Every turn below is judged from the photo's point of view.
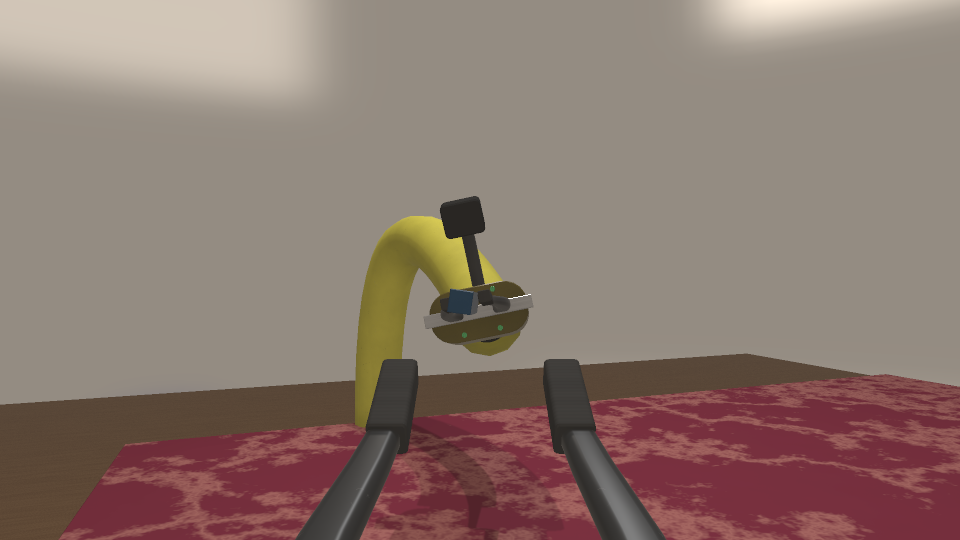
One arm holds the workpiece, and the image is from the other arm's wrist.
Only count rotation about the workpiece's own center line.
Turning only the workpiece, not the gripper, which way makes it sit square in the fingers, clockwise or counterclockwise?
Counterclockwise
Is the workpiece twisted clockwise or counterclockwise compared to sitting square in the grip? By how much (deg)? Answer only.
Clockwise, 20 deg
